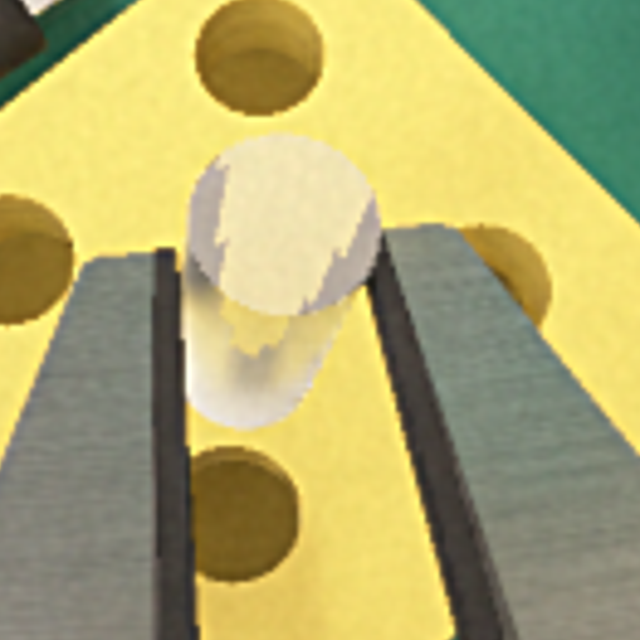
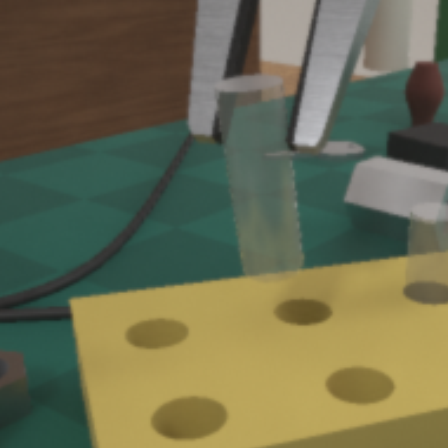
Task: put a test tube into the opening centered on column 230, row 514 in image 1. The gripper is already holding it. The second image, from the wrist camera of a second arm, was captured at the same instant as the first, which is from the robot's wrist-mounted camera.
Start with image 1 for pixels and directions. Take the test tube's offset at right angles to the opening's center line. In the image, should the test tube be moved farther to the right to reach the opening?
No
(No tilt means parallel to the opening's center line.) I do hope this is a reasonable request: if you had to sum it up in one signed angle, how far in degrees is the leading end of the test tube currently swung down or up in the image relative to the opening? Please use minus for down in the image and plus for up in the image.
-6°
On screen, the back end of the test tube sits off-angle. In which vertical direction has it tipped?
Up
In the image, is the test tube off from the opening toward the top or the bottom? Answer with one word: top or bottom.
top
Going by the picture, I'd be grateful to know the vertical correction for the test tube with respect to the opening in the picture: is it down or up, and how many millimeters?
Down, 13 mm
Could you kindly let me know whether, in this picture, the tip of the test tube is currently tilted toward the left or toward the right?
The tip is tilted toward the left.
